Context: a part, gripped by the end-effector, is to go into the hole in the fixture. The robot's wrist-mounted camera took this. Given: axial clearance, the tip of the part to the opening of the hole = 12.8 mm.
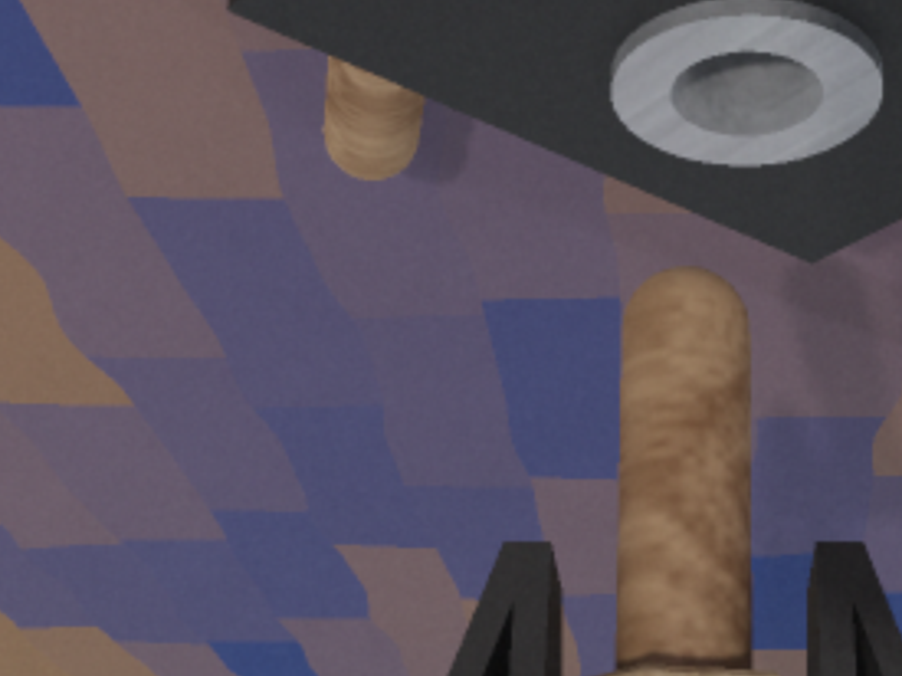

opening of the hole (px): (746,95)
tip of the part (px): (686,273)
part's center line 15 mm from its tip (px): (685,483)
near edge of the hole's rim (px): (747,51)
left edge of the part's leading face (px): (657,273)
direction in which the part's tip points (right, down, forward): [0.00, -0.94, 0.35]
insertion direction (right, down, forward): [0.00, -0.92, 0.38]
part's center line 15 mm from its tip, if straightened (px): (685,480)
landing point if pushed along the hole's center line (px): (686,110)
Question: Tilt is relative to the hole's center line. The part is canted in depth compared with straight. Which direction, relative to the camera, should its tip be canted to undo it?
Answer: Away from the camera
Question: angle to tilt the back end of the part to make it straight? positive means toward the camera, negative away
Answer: +2°
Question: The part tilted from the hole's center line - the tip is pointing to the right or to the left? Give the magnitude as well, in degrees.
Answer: 0°
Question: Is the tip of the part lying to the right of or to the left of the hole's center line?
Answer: left
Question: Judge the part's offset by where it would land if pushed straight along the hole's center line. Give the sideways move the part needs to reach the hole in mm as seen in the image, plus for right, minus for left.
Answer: +4.2 mm
